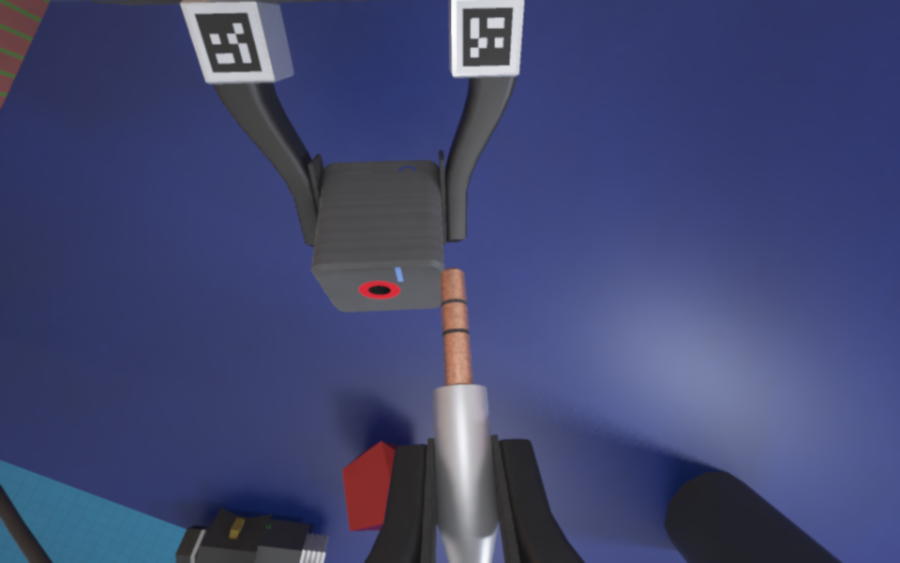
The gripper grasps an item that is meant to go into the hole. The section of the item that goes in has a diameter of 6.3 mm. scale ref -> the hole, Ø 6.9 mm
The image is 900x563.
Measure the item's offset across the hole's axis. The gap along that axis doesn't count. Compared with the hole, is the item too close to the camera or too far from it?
Too close
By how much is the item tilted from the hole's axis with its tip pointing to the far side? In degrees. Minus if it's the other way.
-1
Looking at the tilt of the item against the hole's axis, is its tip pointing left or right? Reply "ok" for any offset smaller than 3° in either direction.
ok
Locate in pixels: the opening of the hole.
(379, 290)
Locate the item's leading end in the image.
(451, 271)
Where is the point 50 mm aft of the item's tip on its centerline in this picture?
(465, 491)
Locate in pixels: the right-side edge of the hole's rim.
(391, 290)
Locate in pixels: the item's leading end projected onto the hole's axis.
(379, 302)
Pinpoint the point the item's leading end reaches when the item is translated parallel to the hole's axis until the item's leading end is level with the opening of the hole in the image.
(451, 257)
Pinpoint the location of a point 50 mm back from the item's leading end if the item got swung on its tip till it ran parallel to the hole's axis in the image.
(465, 491)
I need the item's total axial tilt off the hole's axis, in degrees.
1°
